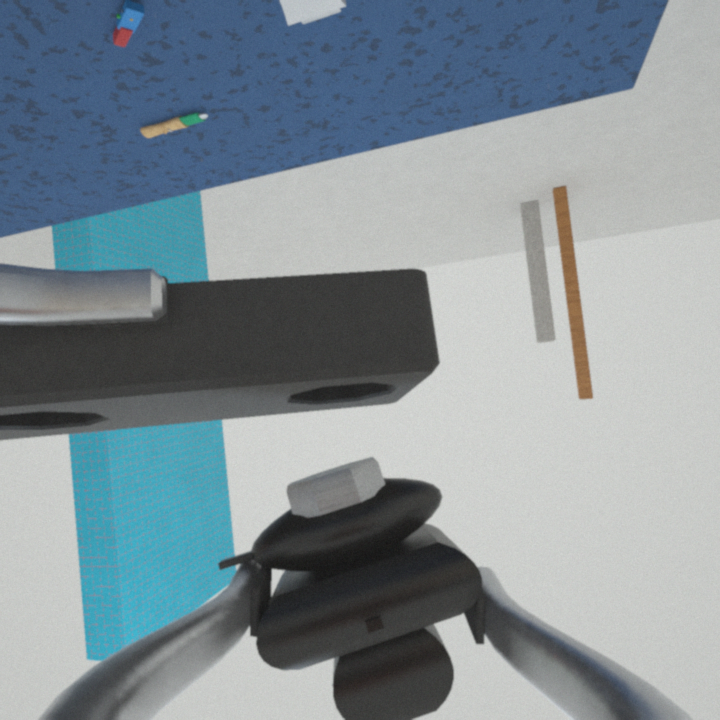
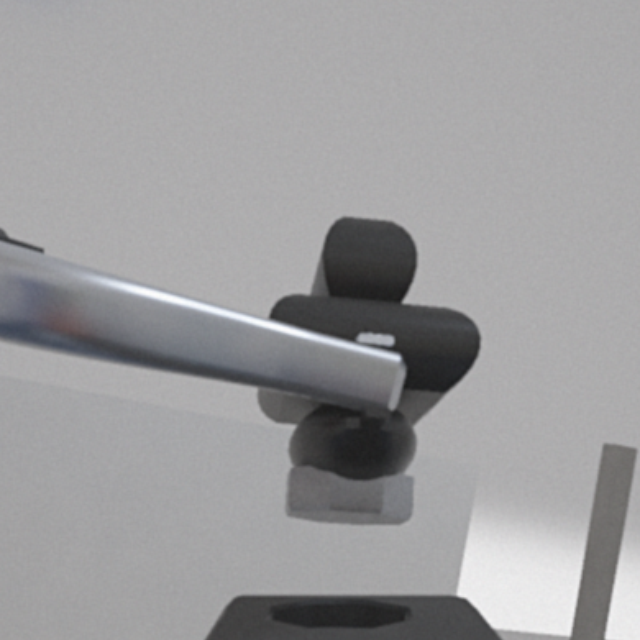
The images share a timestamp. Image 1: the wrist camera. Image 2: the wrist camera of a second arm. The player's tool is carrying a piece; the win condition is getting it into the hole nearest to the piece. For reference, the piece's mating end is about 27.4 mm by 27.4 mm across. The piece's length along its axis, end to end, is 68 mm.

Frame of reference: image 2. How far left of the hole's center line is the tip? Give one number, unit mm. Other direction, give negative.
-1.7
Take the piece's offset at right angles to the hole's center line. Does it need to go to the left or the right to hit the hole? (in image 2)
left
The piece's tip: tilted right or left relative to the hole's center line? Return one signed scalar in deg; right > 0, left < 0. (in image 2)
-3.2
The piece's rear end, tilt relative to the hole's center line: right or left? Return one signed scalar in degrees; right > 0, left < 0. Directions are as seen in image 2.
3.2
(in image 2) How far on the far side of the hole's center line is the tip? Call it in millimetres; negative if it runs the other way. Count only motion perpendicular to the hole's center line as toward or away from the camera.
-5.3
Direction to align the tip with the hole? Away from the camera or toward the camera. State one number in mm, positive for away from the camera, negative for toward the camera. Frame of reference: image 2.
5.3
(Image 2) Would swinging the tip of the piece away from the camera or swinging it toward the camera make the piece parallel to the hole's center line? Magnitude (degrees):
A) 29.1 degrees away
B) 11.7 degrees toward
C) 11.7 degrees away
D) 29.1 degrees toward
C
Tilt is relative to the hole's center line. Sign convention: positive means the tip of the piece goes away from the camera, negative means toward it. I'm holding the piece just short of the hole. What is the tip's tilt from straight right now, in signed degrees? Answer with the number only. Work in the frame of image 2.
-11.7
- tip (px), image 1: [331, 470]
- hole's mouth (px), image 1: [342, 394]
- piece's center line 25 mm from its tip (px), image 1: [357, 555]
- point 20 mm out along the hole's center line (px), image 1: [349, 461]
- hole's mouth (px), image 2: [339, 612]
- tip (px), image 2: [347, 518]
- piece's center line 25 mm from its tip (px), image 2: [352, 409]
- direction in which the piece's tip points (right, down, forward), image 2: [-0.06, 0.97, -0.22]
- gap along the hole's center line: 22.0 mm
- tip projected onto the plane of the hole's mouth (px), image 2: [347, 617]
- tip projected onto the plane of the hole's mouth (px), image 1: [324, 397]
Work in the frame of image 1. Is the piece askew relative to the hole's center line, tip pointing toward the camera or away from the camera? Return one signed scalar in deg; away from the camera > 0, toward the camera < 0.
-4.5
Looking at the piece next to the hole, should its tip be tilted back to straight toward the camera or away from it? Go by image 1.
Its tip should be tilted back away from the camera.
